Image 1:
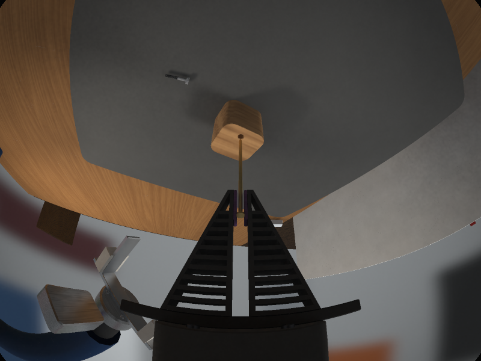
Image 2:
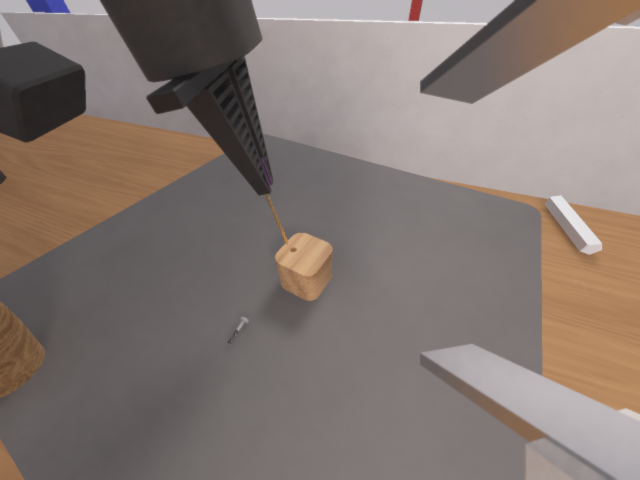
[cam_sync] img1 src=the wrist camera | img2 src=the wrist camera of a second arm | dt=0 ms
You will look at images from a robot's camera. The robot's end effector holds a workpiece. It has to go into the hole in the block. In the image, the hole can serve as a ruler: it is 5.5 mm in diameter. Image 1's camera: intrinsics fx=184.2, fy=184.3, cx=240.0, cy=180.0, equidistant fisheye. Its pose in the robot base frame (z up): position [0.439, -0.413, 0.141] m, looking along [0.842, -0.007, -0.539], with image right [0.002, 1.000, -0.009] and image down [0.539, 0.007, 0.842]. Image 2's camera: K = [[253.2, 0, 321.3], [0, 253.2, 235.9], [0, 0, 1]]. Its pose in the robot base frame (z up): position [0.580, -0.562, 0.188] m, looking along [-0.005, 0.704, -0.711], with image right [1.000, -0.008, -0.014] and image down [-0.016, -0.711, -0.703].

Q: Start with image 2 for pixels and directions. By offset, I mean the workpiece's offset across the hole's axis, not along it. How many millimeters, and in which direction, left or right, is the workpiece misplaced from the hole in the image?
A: 4.0 mm, left
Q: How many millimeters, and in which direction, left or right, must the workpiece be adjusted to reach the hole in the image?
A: 4.0 mm, right
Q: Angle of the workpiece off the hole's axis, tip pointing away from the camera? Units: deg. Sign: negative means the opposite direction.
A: -3
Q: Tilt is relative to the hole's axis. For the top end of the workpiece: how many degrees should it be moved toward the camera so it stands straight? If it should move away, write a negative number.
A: +3°
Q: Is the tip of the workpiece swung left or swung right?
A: It's swung right.
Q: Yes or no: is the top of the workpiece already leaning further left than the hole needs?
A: yes
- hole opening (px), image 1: (240, 136)
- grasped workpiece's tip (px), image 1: (240, 138)
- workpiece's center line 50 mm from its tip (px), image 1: (240, 182)
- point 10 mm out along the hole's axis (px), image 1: (240, 144)
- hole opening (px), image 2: (293, 249)
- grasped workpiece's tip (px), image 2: (287, 244)
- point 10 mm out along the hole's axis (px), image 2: (292, 241)
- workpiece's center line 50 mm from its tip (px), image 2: (268, 198)
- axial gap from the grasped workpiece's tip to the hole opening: 6.6 mm
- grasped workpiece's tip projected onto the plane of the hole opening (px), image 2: (288, 249)
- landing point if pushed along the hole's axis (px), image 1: (240, 133)
